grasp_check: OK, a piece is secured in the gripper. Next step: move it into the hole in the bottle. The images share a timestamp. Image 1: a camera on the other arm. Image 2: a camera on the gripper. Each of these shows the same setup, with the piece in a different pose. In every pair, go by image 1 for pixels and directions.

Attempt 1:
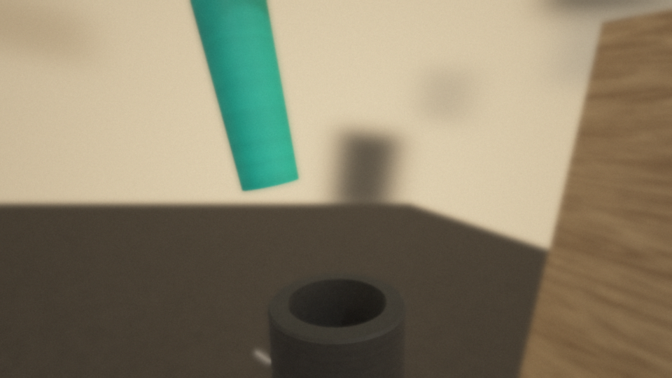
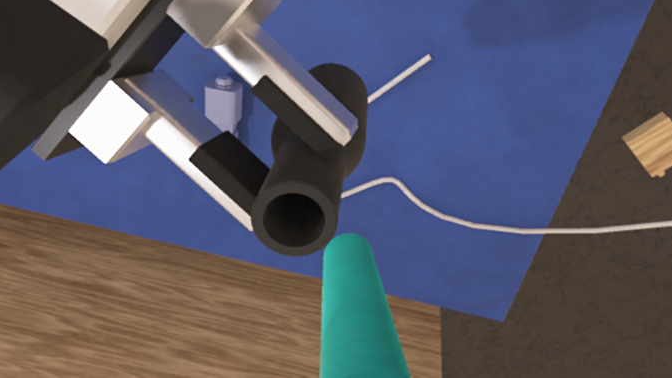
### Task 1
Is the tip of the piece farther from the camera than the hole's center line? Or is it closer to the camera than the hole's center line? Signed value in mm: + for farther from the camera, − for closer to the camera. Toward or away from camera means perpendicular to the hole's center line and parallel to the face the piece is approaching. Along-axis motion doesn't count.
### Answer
10.8

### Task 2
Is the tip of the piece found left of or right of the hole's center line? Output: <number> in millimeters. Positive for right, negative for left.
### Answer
-10.6

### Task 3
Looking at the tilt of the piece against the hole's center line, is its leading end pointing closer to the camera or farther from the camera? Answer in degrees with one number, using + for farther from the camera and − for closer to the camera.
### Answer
-2
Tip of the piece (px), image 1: (271, 184)
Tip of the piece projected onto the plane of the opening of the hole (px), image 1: (276, 277)

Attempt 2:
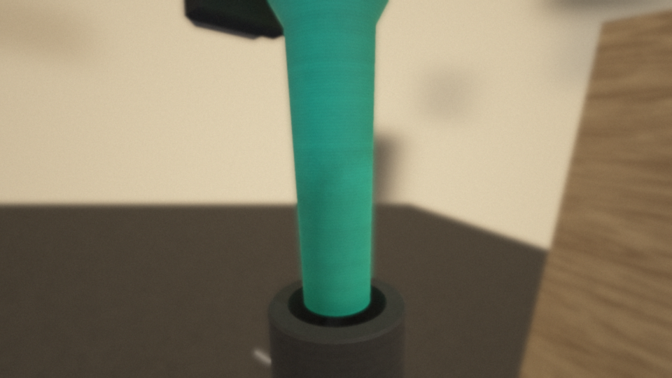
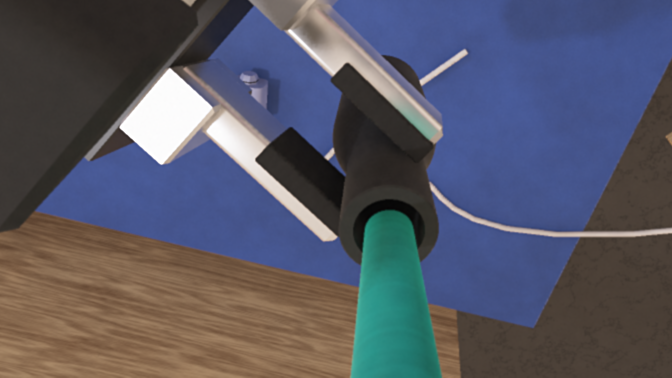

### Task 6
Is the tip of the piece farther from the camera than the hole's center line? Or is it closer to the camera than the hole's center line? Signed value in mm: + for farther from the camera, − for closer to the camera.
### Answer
0.0

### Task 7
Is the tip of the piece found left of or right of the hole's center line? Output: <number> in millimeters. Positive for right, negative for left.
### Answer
0.0

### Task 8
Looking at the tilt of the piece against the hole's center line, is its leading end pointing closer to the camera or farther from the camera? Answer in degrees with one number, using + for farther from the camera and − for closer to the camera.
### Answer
0
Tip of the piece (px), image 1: (337, 298)
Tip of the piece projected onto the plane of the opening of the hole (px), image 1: (337, 299)

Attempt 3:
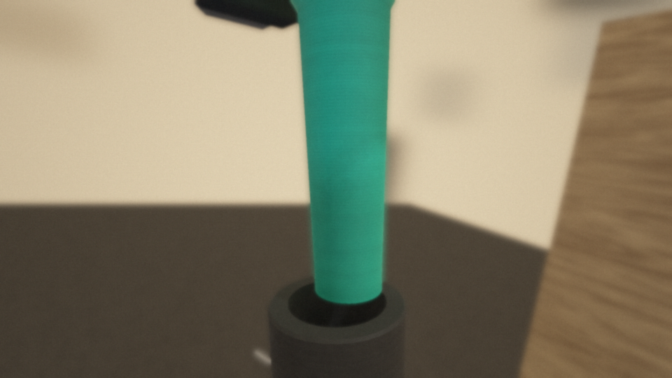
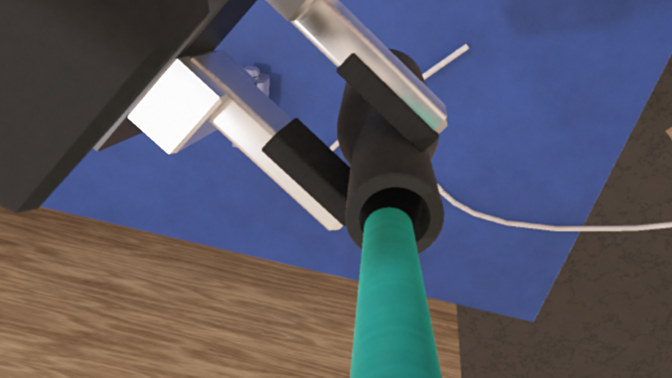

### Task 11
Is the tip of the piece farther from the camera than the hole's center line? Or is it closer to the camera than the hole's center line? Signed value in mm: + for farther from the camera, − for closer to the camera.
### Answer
-0.3

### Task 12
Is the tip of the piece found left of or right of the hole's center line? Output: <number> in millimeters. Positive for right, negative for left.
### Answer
1.9

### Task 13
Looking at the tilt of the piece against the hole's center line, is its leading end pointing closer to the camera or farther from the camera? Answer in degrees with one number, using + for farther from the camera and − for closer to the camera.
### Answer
0
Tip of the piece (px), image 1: (348, 287)
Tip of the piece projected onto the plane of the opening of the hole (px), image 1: (348, 300)

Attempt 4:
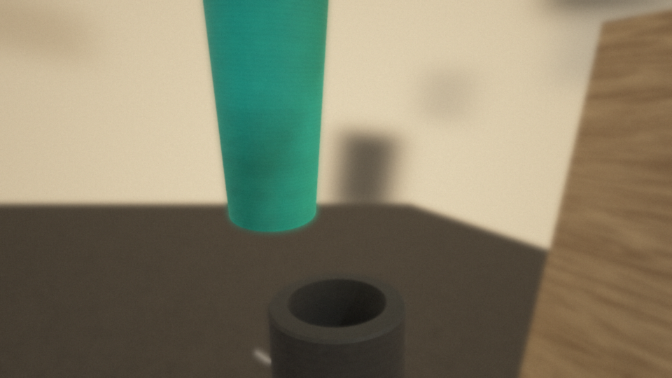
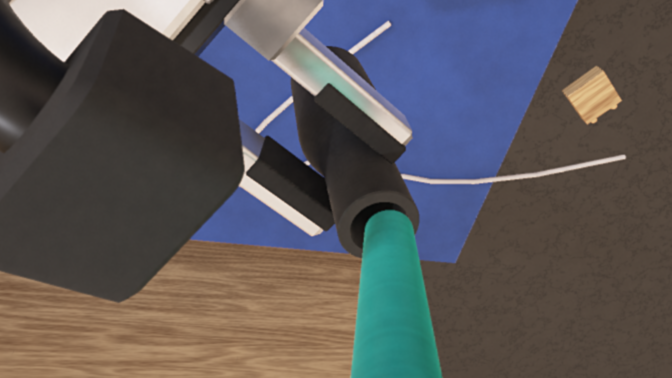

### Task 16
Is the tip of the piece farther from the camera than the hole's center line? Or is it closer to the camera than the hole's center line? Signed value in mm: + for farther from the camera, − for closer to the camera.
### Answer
-9.3

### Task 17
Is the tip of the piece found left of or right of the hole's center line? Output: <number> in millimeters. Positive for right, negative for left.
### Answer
-8.5

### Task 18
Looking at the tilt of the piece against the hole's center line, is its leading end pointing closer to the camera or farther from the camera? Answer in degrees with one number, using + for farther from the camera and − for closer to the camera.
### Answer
14
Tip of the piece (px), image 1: (273, 211)
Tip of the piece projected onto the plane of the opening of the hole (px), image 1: (280, 337)
